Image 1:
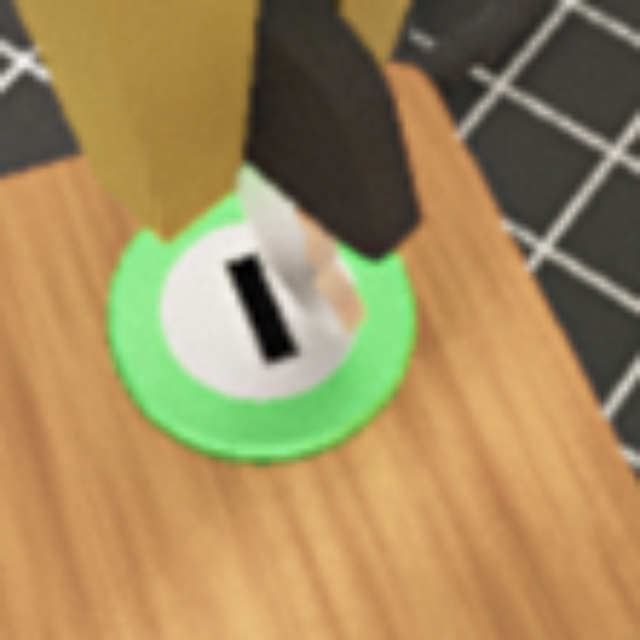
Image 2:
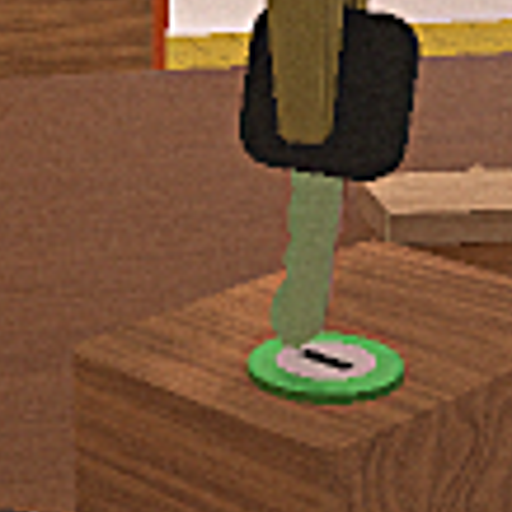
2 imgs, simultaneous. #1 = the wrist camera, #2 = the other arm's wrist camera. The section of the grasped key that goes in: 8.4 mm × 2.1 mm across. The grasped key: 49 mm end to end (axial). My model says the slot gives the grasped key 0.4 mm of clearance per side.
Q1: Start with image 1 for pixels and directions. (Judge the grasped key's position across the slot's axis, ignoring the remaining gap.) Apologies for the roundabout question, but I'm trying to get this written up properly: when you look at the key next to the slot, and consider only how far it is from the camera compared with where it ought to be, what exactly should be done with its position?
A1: Move it farther from the camera
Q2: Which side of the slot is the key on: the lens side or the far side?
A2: the lens side
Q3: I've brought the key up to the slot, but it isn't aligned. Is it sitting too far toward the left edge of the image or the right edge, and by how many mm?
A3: The right edge, 4.7 mm
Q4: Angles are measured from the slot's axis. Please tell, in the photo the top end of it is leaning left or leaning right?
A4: left
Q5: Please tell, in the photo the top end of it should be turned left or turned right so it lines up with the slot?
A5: right
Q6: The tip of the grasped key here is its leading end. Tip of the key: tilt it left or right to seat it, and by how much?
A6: Left by 10°
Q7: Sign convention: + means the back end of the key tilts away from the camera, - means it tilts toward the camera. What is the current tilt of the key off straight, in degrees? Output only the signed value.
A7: -6
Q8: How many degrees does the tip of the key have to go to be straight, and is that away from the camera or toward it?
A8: 6°, toward the camera
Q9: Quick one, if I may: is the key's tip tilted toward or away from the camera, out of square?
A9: Away
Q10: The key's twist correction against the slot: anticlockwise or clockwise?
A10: The twist correction is clockwise.
